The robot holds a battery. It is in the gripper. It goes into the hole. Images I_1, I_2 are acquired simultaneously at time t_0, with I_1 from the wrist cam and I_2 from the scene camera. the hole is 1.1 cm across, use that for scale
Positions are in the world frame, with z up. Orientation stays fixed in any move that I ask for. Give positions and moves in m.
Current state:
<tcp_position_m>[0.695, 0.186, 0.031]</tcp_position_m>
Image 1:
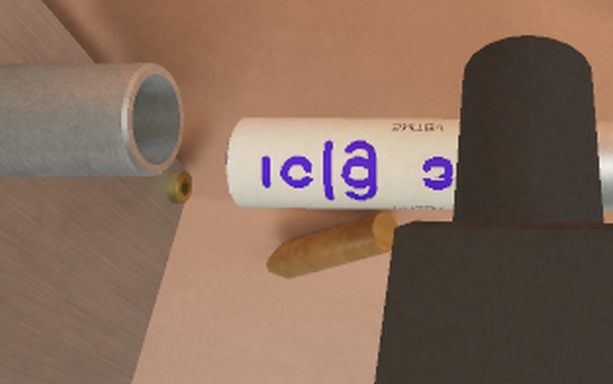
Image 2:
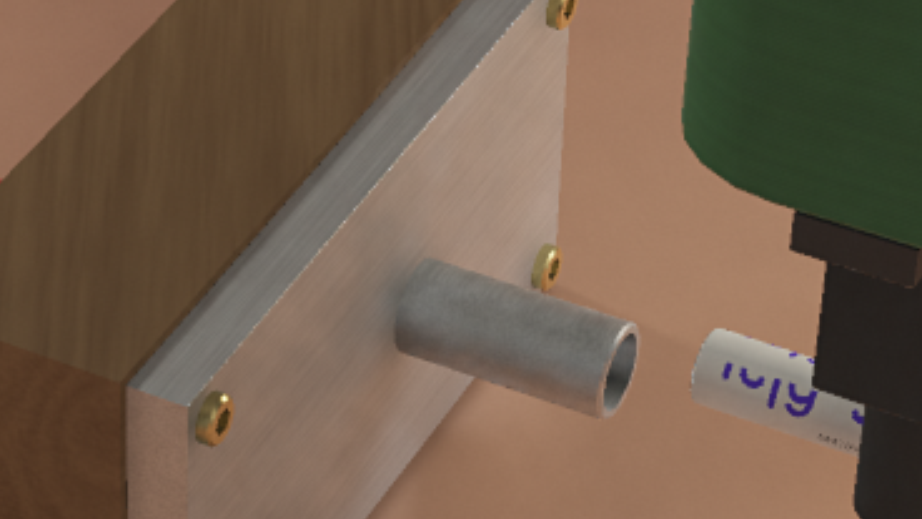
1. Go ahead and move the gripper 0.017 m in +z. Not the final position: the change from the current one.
[0.000, 0.000, 0.017]
